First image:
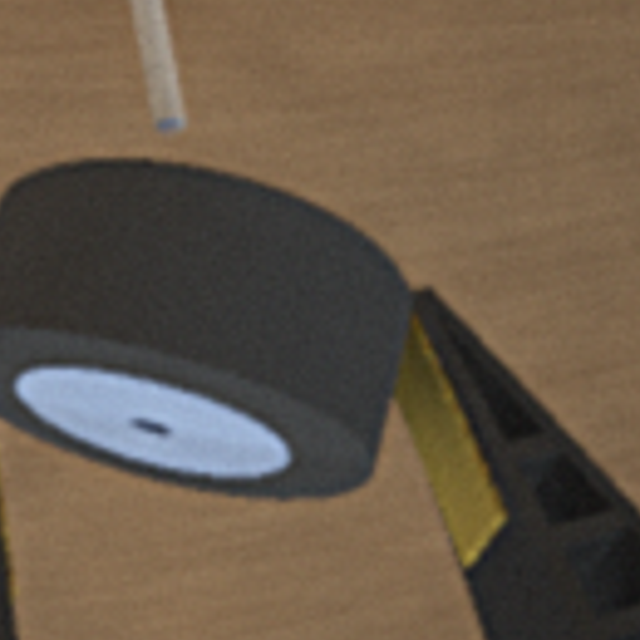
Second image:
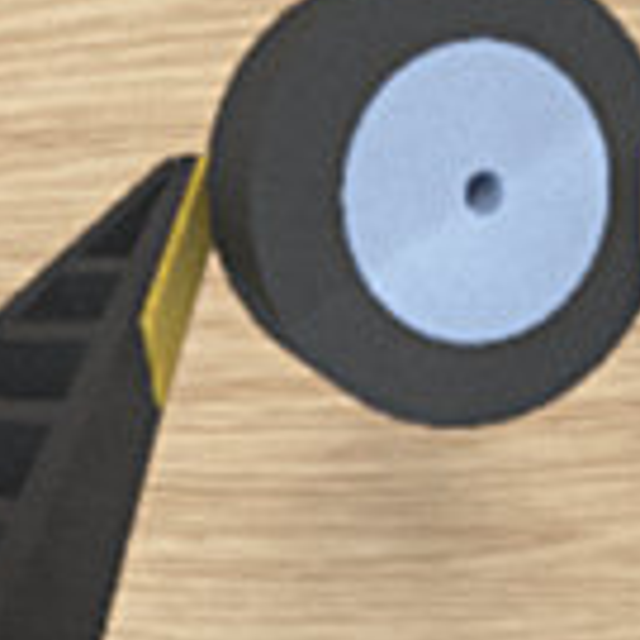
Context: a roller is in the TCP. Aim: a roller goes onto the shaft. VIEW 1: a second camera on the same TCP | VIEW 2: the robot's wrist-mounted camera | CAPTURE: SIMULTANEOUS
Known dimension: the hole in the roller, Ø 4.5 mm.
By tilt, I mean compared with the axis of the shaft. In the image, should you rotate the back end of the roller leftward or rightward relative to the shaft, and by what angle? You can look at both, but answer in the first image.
Rightward, 24°

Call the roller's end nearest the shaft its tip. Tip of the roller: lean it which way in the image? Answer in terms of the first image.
Left

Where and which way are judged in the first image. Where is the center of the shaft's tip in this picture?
[170, 130]

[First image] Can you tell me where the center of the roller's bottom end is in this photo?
[201, 267]

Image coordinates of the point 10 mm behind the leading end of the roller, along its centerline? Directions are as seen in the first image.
[175, 351]

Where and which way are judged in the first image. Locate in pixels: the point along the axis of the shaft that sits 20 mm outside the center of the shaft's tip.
[199, 296]

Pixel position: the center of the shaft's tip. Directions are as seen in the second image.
[416, 170]

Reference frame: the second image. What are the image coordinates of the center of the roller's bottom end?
[406, 179]

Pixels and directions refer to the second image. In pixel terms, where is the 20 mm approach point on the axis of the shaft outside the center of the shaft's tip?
[414, 187]

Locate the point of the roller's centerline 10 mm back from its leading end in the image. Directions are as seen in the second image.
[445, 186]

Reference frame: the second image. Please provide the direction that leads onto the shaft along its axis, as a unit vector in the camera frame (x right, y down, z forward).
[0.16, -0.15, 0.98]

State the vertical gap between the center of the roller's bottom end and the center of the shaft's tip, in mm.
17

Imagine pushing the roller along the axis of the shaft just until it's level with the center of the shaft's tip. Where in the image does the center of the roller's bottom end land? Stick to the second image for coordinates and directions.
[408, 166]

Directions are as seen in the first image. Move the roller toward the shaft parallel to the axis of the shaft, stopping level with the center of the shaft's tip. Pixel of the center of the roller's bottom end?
[177, 132]

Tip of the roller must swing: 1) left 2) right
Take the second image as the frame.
2

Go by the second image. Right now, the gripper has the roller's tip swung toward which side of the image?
Left
